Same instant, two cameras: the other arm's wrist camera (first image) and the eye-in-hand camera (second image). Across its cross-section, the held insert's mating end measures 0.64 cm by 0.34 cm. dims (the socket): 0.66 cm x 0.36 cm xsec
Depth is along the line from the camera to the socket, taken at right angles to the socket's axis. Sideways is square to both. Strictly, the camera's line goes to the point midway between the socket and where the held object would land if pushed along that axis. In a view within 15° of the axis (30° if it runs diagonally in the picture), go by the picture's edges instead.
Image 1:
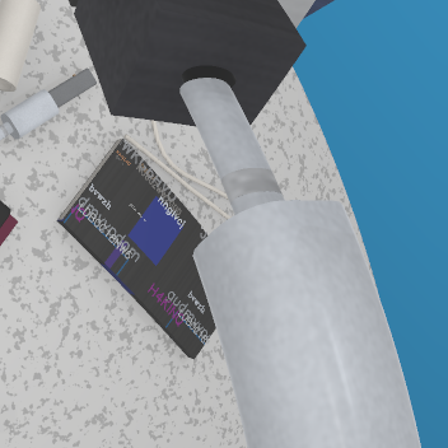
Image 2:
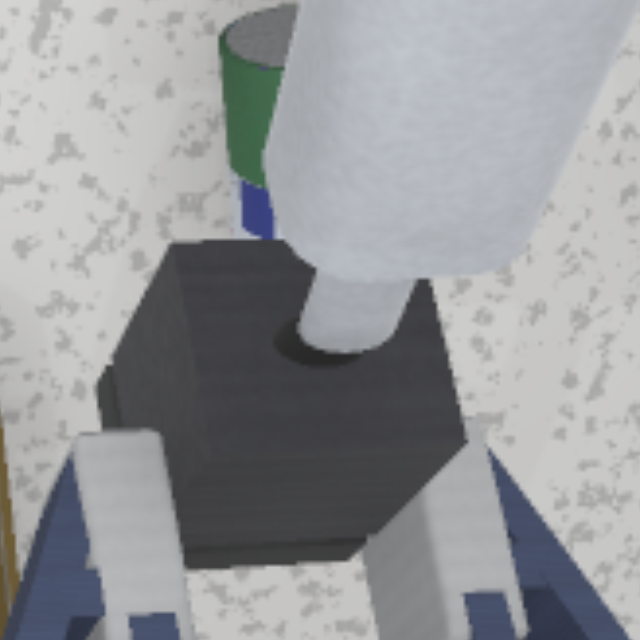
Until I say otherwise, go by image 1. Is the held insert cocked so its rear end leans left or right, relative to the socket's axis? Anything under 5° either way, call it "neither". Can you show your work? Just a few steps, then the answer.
Tip at (204, 88)
30 mm back along its center line: (320, 383)
If it were straight, that would be at (302, 379)
The difference has a component of 16.6 px right
At about 11.49 px/mm, that's 16.6 / 11.49 = 1.4 mm
Its rear end leans asin(1.4 / 30) = 3° that way, so its tip points left
=> neither

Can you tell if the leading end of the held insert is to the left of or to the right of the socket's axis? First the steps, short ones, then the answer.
Tip at (204, 88), socket at (209, 78)
Gap along the axis ≈ 1.5 mm
Pushed straight in, it lands at (199, 77)
Its miss has a component of 8.1 px left
Scale that way ≈ 9.26 px/mm
Offset = 8.1 / 9.26 = 0.9 mm
=> left

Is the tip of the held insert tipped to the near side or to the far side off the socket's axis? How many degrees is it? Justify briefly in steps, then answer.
If it were straight, the held insert would be seen about 51° from end-on
It's seen about 59° from end-on
Its rear end leans 59 - 51 = 8° to the far side, so its tip points to the near side
=> 8° to the near side
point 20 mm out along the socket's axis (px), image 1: (277, 249)
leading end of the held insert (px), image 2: (346, 329)
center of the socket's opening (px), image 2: (321, 341)
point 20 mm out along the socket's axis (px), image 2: (436, 182)
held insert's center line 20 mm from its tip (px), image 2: (414, 148)
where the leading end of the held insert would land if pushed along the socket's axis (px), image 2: (338, 339)
